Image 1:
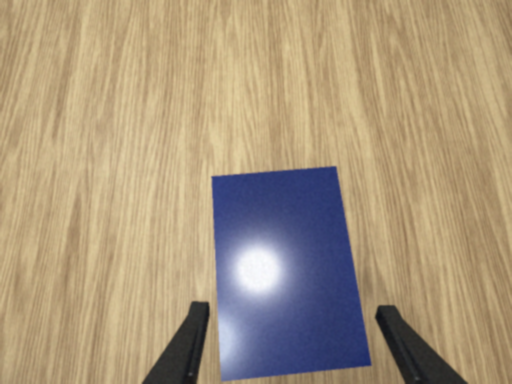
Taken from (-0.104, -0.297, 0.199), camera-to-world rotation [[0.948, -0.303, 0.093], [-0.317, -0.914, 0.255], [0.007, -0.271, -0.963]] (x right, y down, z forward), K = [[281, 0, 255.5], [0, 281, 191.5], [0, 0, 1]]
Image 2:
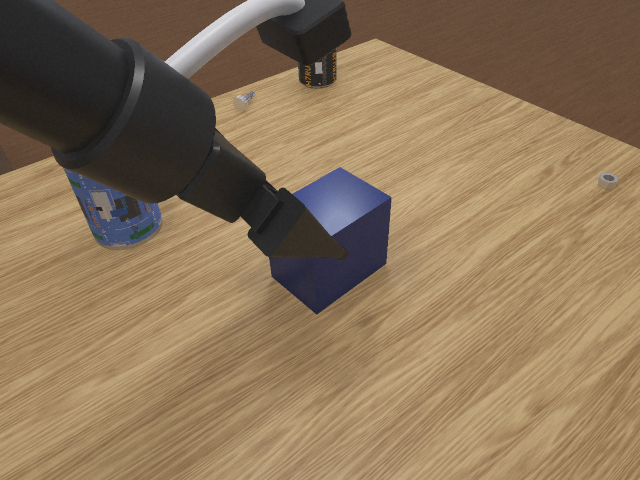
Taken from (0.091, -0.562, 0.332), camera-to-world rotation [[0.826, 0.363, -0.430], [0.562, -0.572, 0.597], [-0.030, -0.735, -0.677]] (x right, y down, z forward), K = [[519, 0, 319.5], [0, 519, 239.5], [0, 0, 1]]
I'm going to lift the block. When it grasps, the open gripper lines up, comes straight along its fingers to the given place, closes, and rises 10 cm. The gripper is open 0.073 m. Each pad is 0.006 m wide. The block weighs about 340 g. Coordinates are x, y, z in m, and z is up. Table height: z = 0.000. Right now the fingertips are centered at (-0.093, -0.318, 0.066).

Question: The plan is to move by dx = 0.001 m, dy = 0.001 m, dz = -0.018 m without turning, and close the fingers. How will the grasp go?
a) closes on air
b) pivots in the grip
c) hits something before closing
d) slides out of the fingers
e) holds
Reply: e

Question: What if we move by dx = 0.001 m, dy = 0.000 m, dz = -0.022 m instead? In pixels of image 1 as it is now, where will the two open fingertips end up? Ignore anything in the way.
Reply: (217, 302) and (358, 304)

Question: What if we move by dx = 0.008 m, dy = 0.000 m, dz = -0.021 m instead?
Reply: (231, 297) and (373, 300)
